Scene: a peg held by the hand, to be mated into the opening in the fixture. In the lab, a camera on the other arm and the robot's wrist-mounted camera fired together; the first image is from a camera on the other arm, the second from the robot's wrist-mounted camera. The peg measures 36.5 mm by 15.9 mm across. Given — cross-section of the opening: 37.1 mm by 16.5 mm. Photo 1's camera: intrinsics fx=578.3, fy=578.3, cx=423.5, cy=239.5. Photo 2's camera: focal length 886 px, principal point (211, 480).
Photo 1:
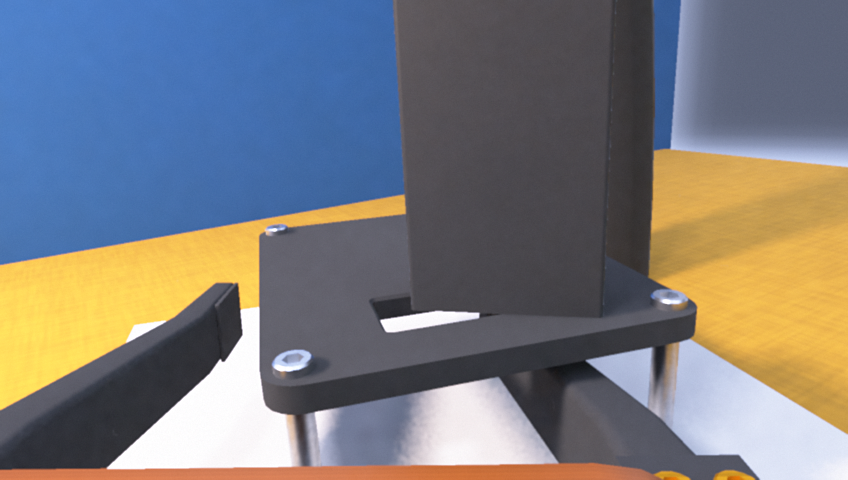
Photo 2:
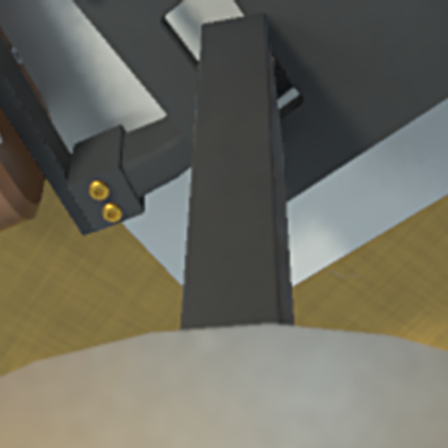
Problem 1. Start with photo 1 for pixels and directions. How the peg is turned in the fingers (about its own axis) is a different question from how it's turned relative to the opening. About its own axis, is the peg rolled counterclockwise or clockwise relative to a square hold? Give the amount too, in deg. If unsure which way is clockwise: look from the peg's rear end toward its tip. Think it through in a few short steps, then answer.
Across its tip, its midline runs from (419, 295) to (600, 301)
Square in the fingers, that would run from (423, 289) to (600, 307)
So it's rolled about 10° counterclockwise
Answer: 10° counterclockwise
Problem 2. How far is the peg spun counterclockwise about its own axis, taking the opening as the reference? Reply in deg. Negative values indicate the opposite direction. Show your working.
Across its tip, its midline runs from (419, 295) to (600, 301)
Matched to the opening, that would run from (420, 311) to (587, 285)
So it's rolled about 28° clockwise
Answer: -28
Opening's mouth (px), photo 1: (468, 300)
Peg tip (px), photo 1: (506, 298)
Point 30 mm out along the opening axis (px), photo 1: (463, 152)
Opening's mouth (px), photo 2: (234, 62)
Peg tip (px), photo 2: (244, 92)
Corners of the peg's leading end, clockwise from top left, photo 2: (200, 23), (266, 11), (283, 153), (225, 162)
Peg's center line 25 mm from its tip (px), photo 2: (244, 140)
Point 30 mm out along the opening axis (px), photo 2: (233, 120)
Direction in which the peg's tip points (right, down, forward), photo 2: [0.02, -0.75, 0.66]
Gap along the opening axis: 0.1 mm
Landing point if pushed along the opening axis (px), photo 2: (244, 91)
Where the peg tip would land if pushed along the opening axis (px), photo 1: (506, 298)
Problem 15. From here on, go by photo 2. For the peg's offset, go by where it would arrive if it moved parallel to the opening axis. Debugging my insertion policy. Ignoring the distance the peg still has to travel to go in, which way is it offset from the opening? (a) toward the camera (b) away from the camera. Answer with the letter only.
b
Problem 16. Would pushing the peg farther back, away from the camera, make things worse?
Yes
